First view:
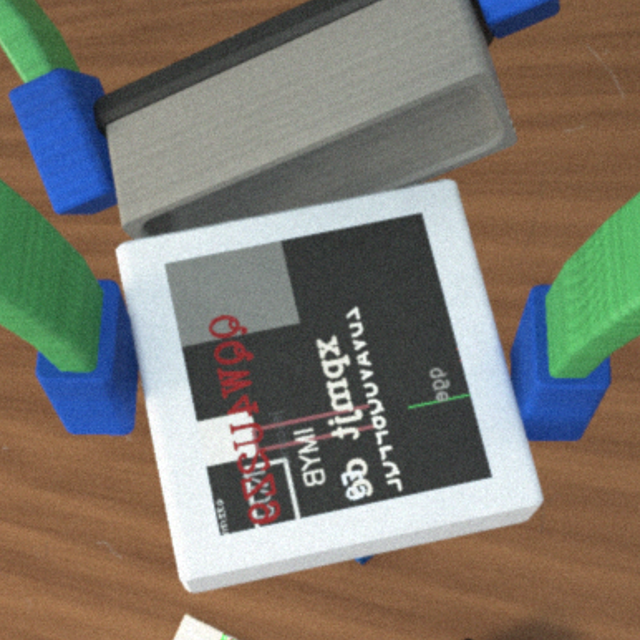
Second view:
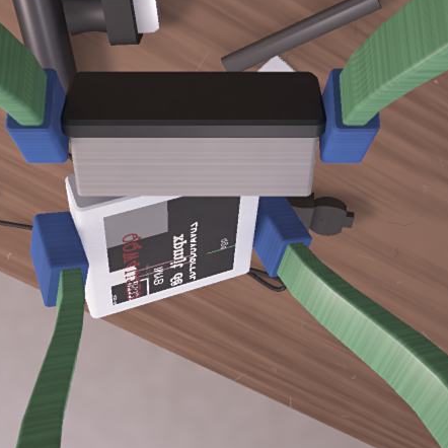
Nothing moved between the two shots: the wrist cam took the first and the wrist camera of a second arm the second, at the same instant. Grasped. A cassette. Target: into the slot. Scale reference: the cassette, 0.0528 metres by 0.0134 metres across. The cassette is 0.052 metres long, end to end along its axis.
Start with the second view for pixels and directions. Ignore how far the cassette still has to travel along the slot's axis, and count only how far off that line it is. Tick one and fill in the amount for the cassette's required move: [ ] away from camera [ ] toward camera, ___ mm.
Toward camera, 4.3 mm
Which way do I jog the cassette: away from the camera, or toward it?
toward
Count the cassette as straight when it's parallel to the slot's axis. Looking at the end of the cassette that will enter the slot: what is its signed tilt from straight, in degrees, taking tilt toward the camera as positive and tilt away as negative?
8°
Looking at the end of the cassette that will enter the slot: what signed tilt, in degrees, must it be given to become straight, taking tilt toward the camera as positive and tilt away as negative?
-8°
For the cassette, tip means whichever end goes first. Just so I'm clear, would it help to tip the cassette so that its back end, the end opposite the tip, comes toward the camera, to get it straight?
Yes
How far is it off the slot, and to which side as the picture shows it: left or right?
7.5 mm to the left
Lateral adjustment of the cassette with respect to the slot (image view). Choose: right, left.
Right
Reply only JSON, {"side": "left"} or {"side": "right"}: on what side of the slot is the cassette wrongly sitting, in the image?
{"side": "left"}
